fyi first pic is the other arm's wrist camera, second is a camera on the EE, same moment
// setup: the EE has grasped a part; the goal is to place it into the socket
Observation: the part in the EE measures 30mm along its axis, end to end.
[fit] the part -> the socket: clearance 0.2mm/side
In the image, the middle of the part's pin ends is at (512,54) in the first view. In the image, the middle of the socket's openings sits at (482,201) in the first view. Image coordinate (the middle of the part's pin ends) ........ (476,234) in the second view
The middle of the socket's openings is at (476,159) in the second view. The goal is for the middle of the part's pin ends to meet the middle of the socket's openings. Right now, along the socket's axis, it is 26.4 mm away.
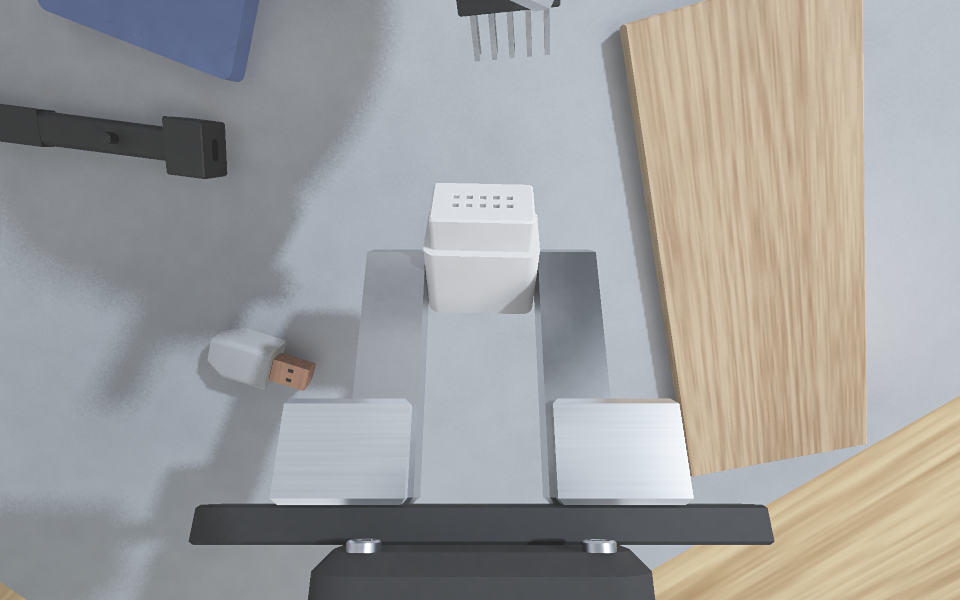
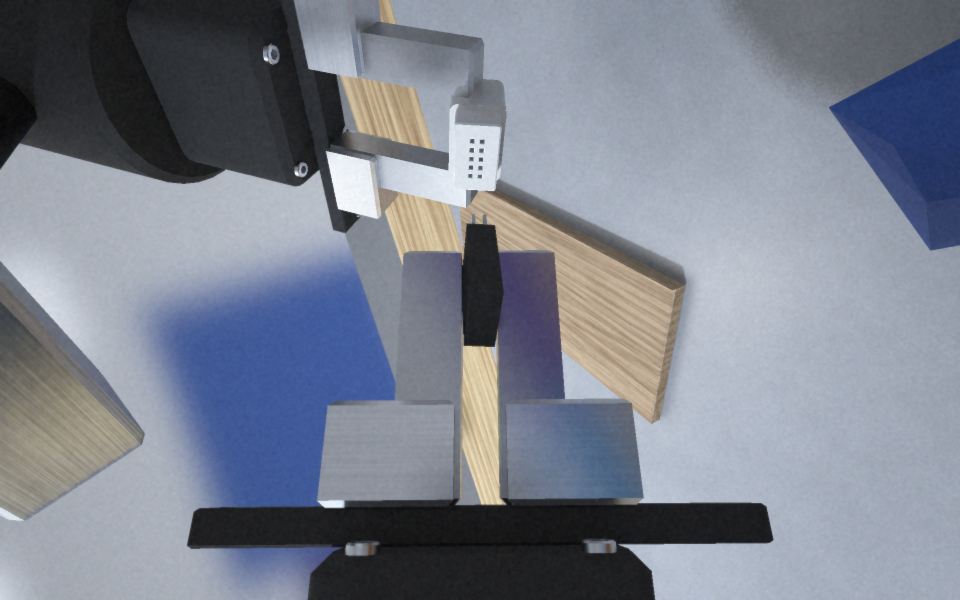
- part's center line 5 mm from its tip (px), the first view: (510,16)
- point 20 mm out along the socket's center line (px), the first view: (483,96)
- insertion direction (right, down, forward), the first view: [-0.01, 0.67, 0.75]
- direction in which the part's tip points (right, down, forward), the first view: [0.11, 0.69, 0.72]
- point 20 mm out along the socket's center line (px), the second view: (476,203)
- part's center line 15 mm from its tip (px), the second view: (479,273)
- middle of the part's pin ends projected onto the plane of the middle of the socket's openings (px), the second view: (476,173)
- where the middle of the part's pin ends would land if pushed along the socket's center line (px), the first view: (504,200)
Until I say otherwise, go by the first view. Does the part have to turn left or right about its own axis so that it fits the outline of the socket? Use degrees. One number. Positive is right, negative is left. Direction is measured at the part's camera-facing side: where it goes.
2
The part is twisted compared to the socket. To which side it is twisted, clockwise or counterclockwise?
Clockwise
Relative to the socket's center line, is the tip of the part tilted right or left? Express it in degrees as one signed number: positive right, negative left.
7
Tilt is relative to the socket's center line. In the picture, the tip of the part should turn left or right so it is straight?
left
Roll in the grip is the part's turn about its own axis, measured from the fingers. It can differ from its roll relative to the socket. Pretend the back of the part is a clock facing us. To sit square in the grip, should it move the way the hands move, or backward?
It should move backward, 6°.
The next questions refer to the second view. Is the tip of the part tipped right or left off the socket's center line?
left
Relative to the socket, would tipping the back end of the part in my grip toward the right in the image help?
No
